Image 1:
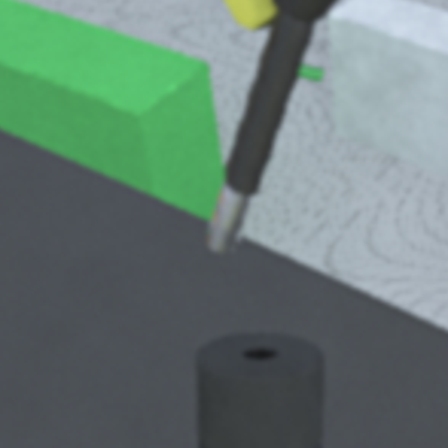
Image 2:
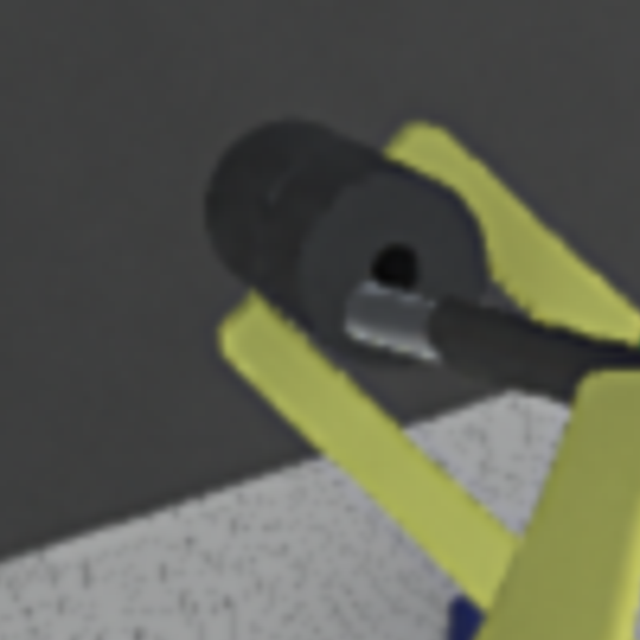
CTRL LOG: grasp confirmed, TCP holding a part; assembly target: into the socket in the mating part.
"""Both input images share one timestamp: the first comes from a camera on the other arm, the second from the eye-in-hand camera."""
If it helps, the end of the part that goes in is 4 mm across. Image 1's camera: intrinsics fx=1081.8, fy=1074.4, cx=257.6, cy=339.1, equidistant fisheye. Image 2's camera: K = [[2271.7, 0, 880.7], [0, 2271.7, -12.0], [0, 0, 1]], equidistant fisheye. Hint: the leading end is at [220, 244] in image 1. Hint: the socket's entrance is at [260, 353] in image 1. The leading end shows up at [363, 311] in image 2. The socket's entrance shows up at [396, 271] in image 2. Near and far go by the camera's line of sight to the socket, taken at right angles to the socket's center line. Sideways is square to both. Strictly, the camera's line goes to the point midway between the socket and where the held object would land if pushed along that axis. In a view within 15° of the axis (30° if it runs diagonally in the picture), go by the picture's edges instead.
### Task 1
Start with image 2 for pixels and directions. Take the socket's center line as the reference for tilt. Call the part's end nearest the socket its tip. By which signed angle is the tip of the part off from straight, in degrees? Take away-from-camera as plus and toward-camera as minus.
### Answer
-21.7°
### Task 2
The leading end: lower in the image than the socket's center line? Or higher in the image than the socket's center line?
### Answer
lower
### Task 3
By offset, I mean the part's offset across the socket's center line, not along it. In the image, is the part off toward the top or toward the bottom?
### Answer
Bottom
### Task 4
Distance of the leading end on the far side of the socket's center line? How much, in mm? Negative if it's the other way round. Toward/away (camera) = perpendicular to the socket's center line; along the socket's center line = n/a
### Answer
-5.8
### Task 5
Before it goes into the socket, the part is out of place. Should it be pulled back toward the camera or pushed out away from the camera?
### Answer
Pushed out
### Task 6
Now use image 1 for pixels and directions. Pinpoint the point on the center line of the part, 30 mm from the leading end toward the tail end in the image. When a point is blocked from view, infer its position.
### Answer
[290, 31]
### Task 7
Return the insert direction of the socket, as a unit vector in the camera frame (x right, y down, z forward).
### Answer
[0.00, 0.94, 0.35]
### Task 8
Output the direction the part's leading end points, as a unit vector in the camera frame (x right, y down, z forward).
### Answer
[-0.28, 0.74, 0.61]
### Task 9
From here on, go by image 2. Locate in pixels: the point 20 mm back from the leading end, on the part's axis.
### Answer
[567, 367]
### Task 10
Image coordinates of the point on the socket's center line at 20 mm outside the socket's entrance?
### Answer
[489, 325]
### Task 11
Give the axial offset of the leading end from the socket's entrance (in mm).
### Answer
12.7 mm
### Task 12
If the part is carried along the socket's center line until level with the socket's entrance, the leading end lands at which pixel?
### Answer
[311, 276]
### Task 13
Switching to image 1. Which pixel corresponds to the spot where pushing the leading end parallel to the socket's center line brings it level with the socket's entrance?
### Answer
[221, 339]
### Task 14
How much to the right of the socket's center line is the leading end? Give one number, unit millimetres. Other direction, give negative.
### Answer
-4.9
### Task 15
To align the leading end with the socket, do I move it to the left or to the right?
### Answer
right
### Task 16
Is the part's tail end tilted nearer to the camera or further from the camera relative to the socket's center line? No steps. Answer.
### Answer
nearer
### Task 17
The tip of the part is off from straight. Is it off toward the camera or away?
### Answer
away
